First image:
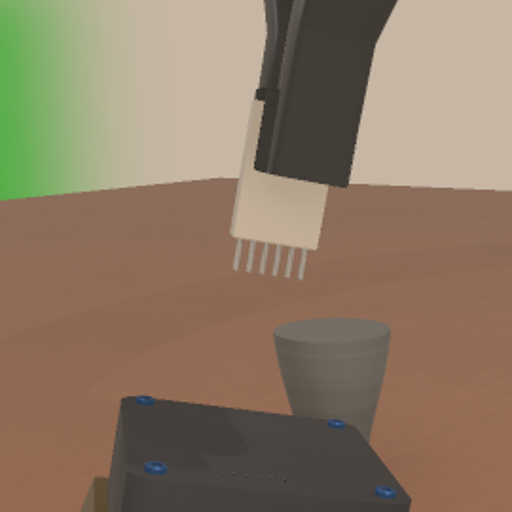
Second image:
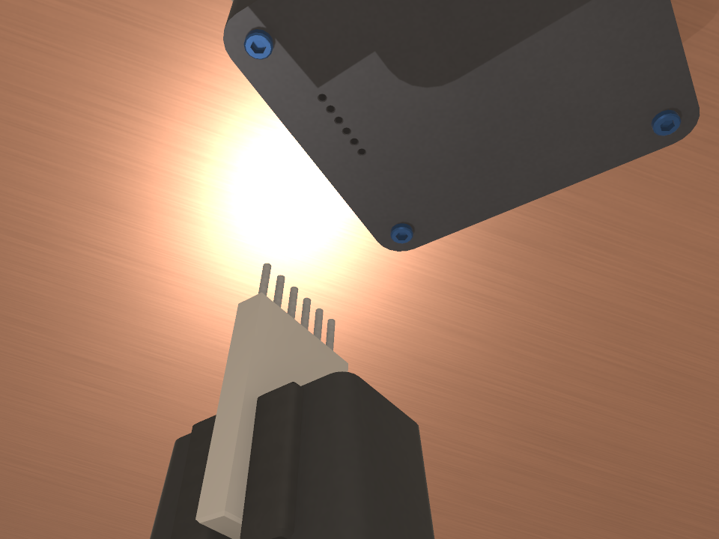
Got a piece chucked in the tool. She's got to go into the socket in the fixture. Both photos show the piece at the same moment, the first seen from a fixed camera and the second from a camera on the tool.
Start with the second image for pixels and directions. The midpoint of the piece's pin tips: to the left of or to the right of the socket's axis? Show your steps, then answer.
Tip at (300, 294), socket at (342, 126)
Gap along the axis ≈ 40.9 mm
Pushed straight in, it lands at (318, 112)
Its miss has a component of 25.4 px left
Scale that way ≈ 5.92 px/mm
Offset = 25.4 / 5.92 = 4.3 mm
=> left
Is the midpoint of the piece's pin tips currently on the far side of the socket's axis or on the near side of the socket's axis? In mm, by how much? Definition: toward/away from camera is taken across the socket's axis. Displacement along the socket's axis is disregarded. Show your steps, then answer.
The second image: tip at (300, 294), socket at (342, 126)
The first image: tip at (267, 274), socket at (253, 476)
Let g be the gap along the axis, d the offset away from the second image's camera, and s the offset to the right in the second image
s ≈ -4.3 mm
In the second image it looks 21.0 mm out along the axis: 0.56 g + 0.83 d + 0.03 s = 21.0
In the first image it looks 38.2 mm out along the axis: 0.95 g - 0.13 d + 0.27 s = 38.2
Solving: g = 41.1 mm, d = -2.3 mm
=> 2.3 mm to the near side
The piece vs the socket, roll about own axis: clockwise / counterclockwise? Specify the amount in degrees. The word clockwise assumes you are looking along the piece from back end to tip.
5° counterclockwise
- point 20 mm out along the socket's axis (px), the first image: (270, 380)
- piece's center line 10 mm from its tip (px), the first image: (276, 222)
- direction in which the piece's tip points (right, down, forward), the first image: [-0.19, 0.96, 0.20]
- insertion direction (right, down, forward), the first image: [-0.19, 0.97, 0.18]
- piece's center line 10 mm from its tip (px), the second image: (293, 360)
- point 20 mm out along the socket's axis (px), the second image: (338, 202)
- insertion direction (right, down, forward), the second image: [0.01, -0.72, 0.69]
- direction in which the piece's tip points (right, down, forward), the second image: [0.03, -0.73, 0.68]
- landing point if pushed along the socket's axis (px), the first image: (232, 477)
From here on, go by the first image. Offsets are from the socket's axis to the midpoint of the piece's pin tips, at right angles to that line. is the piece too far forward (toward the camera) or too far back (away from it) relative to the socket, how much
too far forward, 2.8 mm
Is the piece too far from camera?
No
